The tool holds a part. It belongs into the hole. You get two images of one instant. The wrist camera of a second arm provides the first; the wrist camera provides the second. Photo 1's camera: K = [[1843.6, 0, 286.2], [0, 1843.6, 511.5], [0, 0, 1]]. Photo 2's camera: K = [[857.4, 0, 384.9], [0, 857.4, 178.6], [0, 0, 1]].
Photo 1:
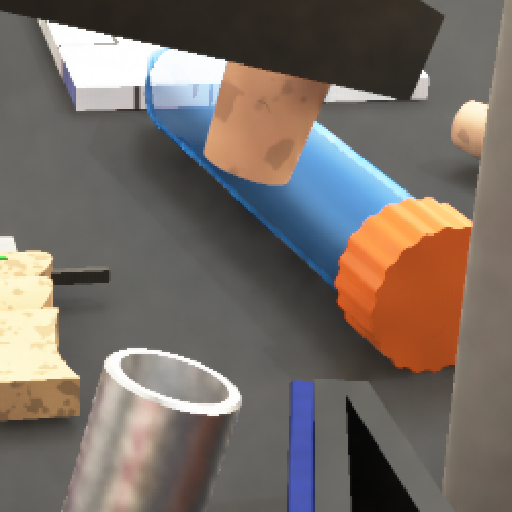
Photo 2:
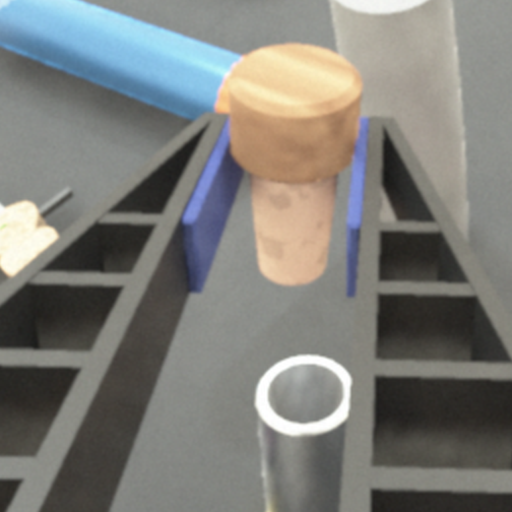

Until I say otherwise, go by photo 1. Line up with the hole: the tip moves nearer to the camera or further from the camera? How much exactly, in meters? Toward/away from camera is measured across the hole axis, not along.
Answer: nearer, 0.0038 m
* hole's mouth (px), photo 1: [174, 378]
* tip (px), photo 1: [246, 165]
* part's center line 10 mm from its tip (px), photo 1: [278, 73]
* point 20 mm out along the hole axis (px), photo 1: [229, 199]
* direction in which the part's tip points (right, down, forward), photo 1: [-0.33, 0.84, 0.43]
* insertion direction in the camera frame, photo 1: [-0.30, 0.87, 0.39]
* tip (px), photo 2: [292, 261]
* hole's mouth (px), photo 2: [305, 392]
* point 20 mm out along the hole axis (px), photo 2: [301, 295]
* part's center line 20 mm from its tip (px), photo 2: [294, 143]
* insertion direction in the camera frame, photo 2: [-0.02, 0.81, 0.59]
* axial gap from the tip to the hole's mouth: 0.0229 m
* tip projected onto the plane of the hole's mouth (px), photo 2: [298, 373]
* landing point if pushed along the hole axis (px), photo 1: [183, 368]
